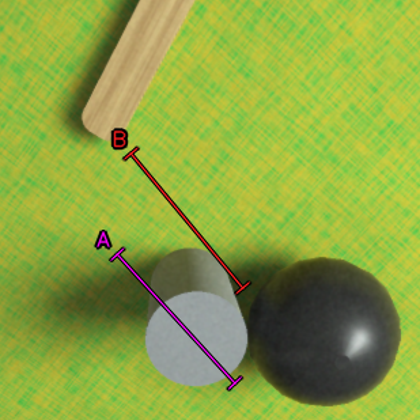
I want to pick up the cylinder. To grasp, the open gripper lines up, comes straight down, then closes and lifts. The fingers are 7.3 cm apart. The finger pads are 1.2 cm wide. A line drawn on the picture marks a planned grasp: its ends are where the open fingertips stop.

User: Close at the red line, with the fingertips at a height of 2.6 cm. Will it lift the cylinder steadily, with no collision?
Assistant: No.
